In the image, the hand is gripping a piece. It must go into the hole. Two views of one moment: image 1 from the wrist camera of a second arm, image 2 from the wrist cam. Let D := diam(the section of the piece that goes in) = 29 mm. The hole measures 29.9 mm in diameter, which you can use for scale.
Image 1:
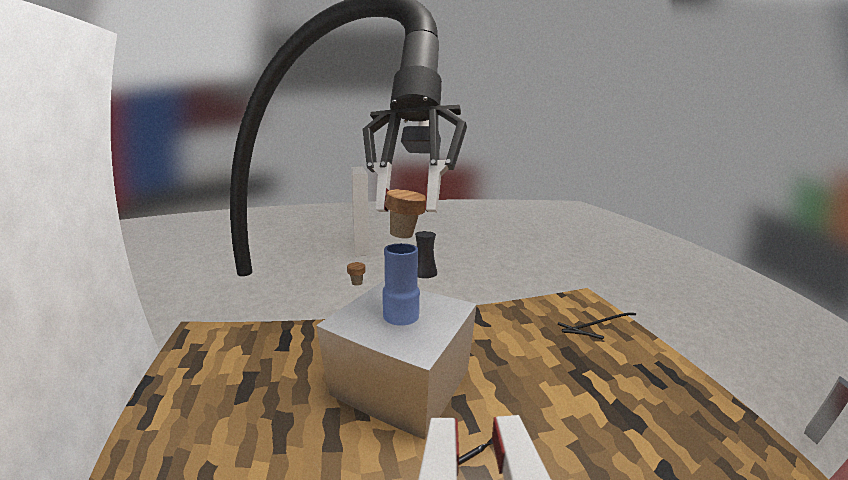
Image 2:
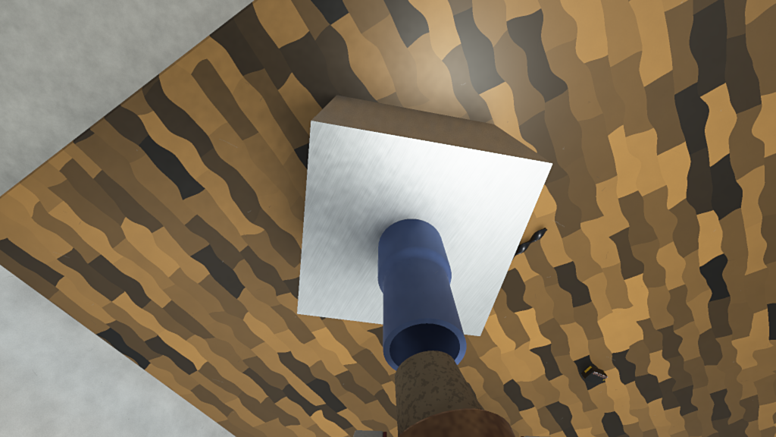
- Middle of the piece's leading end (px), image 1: x=401, y=234
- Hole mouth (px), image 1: x=401, y=248
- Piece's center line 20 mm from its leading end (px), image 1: x=404, y=215
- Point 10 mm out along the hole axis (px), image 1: x=401, y=239
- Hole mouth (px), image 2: x=424, y=349
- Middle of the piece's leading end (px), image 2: x=425, y=373
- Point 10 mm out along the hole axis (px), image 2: x=427, y=370
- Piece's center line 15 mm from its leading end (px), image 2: x=437, y=411
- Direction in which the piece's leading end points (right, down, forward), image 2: [-0.15, -0.45, 0.88]
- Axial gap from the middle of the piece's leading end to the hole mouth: 14.5 mm
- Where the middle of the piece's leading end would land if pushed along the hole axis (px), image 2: x=421, y=342
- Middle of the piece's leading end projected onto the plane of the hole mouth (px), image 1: x=401, y=247
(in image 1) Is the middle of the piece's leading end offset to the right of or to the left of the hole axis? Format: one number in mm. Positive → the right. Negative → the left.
0.0
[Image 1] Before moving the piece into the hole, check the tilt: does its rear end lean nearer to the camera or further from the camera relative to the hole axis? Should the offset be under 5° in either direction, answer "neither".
neither
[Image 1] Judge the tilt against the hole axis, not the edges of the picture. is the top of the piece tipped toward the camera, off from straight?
yes
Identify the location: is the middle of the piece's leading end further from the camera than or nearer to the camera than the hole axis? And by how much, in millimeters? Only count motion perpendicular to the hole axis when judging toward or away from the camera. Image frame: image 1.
4.2 mm further
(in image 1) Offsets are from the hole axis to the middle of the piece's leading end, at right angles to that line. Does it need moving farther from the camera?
No.
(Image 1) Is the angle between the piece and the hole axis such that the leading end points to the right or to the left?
Left
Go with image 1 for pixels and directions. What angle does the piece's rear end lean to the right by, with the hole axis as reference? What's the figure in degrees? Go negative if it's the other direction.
8
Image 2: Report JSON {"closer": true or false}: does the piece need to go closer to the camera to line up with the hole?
{"closer": false}
